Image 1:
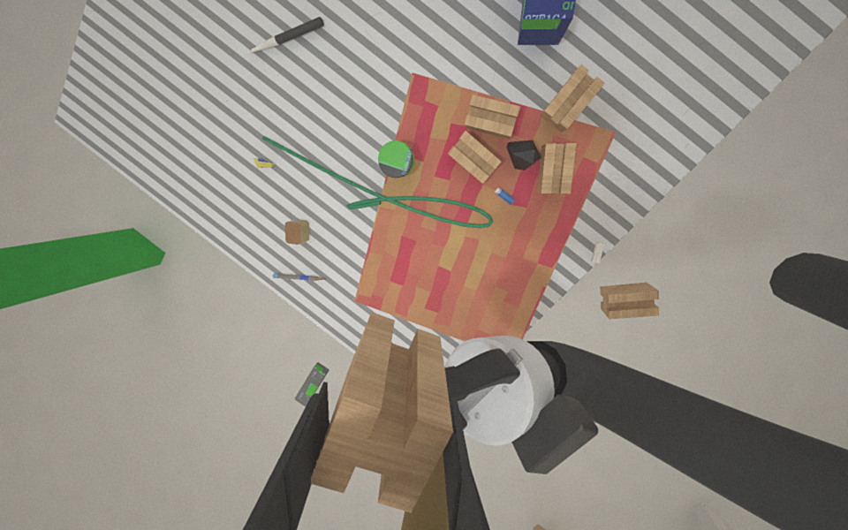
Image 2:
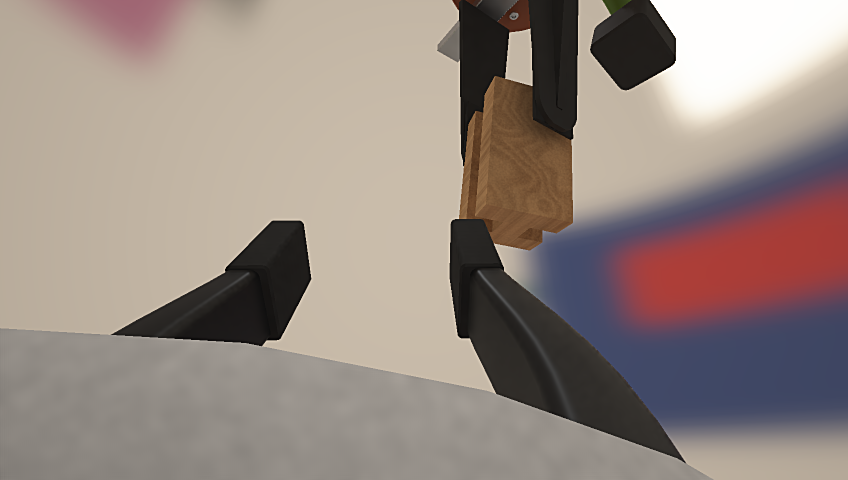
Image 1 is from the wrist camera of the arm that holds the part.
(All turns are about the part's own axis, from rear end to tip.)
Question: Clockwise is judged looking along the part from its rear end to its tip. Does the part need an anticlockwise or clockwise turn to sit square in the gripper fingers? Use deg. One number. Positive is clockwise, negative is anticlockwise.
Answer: -19

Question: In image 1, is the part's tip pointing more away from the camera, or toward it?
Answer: Away
